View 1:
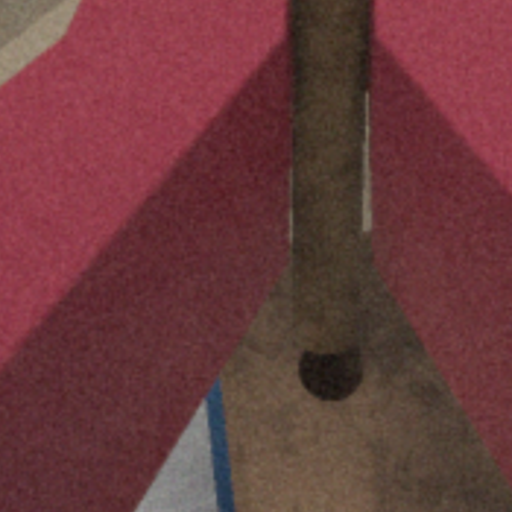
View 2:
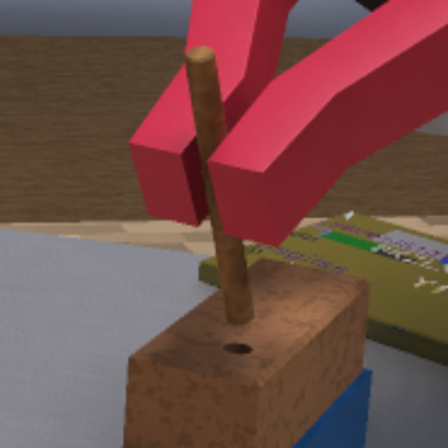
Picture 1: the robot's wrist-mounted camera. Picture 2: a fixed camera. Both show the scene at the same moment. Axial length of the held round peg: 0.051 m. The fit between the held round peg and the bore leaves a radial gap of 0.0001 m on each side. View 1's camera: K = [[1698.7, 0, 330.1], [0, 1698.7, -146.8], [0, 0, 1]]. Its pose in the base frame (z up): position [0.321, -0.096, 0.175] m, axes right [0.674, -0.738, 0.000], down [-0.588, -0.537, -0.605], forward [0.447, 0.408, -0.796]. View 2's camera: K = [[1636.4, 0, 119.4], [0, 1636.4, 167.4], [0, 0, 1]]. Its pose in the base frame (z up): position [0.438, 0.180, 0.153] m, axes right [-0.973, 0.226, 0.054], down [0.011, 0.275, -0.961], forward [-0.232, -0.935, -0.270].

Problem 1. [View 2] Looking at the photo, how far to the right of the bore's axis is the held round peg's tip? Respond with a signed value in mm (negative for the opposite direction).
0.1
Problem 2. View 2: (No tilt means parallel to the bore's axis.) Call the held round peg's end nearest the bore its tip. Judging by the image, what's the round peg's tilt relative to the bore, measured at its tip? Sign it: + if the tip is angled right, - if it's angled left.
11°
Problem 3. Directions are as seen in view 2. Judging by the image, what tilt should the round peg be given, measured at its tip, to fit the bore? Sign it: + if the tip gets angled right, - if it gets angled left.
-11°
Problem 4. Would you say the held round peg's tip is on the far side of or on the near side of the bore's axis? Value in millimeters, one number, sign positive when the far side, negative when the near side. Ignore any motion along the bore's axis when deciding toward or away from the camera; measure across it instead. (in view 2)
-0.6
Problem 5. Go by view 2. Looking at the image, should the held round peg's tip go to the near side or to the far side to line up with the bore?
Far side
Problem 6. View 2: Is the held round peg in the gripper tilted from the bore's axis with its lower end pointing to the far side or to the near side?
Far side
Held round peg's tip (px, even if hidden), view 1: (326, 332)
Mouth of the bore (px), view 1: (331, 368)
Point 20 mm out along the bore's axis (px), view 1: (331, 256)
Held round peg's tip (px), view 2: (240, 318)
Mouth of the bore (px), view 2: (237, 348)
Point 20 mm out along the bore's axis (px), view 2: (246, 236)
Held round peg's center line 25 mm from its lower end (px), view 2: (221, 195)
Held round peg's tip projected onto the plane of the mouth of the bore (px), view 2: (238, 350)
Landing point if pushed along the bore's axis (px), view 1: (326, 361)
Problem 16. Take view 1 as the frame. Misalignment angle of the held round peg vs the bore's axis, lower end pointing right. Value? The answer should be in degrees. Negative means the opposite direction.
-1
